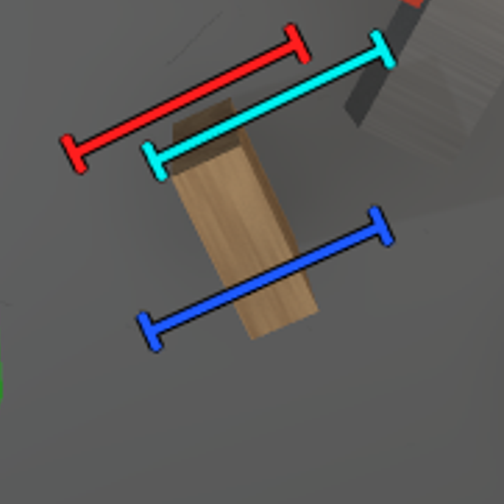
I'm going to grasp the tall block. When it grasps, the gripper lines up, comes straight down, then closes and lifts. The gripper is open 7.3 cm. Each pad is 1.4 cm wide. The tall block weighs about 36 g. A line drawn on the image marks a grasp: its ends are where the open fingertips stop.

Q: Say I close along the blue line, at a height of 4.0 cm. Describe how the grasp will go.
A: It's held firmly, and lifts cleanly.
